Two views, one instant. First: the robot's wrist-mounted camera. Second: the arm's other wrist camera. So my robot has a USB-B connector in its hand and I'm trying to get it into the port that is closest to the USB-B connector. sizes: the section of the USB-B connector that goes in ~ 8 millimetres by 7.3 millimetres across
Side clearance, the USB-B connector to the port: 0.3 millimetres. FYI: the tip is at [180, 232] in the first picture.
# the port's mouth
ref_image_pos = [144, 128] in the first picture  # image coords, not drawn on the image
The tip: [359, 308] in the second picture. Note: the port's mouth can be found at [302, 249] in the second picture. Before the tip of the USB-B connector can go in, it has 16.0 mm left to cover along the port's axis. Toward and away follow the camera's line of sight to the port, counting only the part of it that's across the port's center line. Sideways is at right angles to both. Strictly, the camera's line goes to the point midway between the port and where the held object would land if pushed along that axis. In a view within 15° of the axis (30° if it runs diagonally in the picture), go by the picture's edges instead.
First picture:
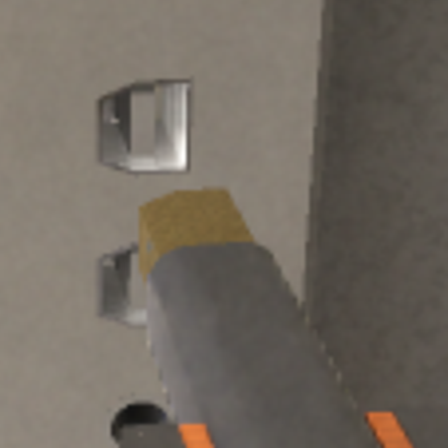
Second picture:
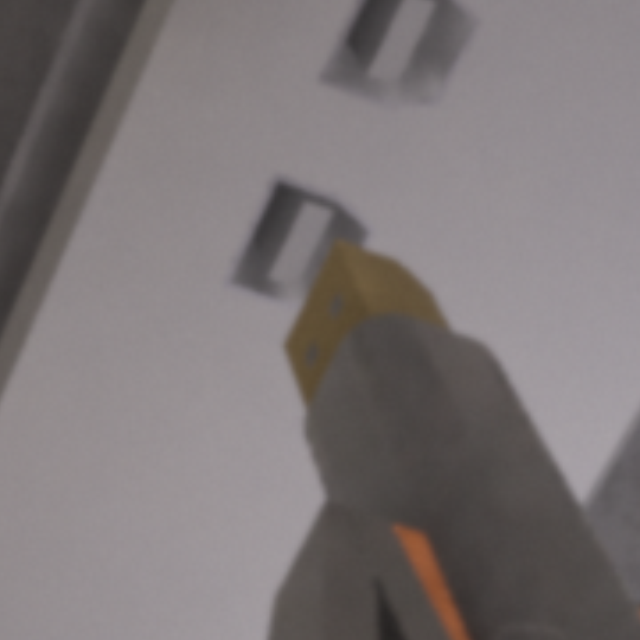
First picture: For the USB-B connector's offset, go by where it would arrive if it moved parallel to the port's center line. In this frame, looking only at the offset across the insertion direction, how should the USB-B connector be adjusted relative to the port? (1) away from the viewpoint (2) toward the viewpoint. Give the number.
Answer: 2
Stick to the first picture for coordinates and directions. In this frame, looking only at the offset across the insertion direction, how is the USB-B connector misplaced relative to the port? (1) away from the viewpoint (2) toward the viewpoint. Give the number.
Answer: 1
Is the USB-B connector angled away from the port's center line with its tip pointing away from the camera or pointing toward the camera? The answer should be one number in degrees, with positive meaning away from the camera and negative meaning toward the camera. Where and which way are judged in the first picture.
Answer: 0
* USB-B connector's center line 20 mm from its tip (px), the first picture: [234, 353]
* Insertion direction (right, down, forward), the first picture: [-0.04, -0.44, 0.90]
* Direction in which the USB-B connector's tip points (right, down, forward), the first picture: [-0.04, -0.44, 0.90]
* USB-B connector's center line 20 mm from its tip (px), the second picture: [431, 466]
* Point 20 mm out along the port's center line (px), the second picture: [356, 378]
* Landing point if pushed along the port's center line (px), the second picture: [315, 211]
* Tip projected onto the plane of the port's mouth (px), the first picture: [147, 158]
